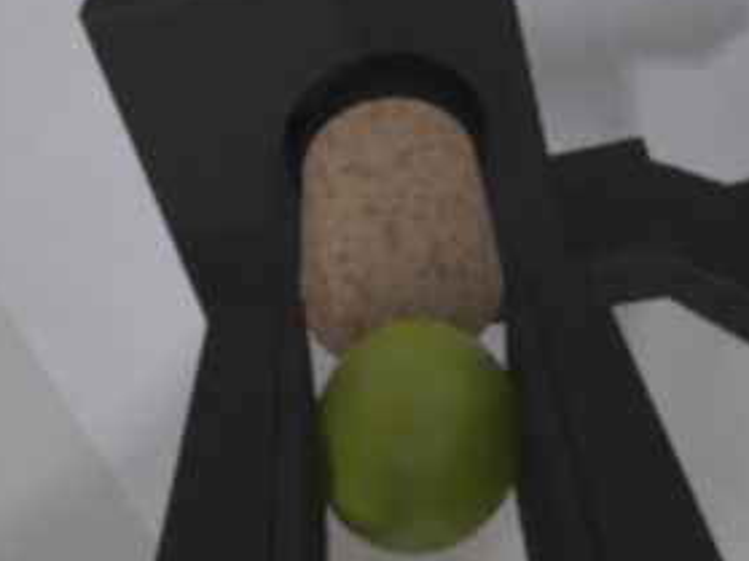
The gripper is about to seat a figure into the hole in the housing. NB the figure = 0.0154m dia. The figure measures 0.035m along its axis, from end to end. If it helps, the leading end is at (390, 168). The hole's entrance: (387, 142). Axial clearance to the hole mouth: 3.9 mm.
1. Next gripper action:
It's lined up and straight, so push it straight in.
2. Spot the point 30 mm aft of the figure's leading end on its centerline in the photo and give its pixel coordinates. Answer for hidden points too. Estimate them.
(419, 452)
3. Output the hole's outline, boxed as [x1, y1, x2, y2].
[282, 53, 489, 226]
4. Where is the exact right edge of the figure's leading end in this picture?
(469, 158)
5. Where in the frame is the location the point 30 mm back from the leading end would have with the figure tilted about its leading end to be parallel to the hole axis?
(419, 452)
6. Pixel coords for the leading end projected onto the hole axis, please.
(390, 168)
